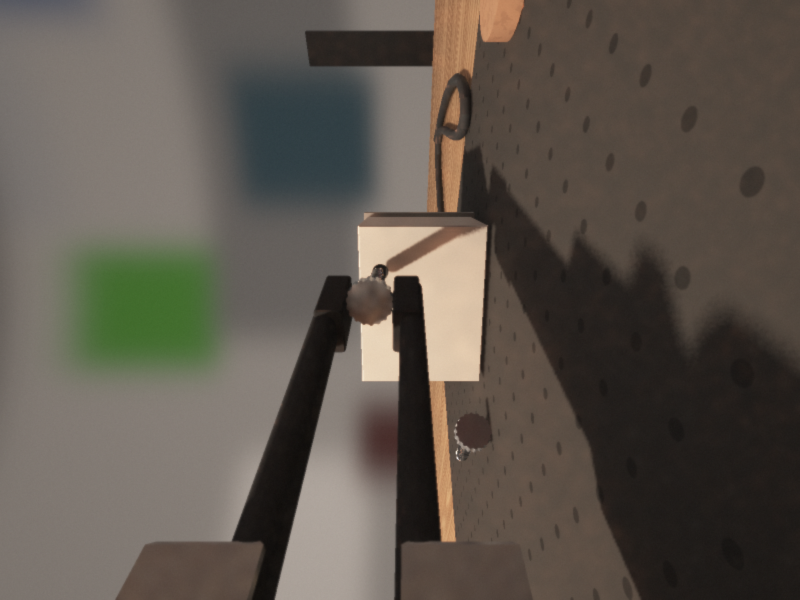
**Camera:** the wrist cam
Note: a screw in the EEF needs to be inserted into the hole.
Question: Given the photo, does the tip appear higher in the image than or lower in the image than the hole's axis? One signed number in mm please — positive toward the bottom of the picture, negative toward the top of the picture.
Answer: +0.5
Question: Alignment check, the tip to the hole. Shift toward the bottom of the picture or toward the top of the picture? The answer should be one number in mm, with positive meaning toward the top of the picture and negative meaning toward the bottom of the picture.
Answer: +0.5
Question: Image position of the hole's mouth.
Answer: [380, 272]
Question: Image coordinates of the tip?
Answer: [378, 275]
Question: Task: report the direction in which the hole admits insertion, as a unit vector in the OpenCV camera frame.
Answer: [0.00, -0.27, 0.96]
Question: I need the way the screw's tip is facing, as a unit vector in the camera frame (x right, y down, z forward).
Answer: [0.00, -0.27, 0.96]
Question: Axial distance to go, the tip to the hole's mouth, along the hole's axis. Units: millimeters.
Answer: Hard to tell when looking along the axis: about 0 to 10 mm. A look from the side would settle it.
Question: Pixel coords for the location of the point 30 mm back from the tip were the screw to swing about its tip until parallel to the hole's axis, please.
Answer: [372, 294]
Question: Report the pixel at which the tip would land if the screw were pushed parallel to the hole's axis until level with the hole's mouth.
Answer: [379, 273]
